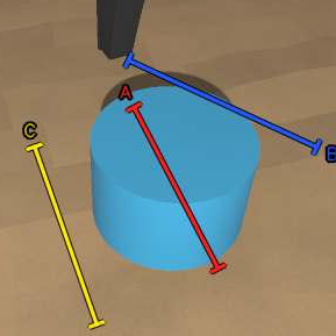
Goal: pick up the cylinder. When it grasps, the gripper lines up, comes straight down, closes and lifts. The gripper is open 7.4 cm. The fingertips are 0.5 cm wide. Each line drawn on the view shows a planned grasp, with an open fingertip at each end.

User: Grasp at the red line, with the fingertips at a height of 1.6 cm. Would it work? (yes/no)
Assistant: yes
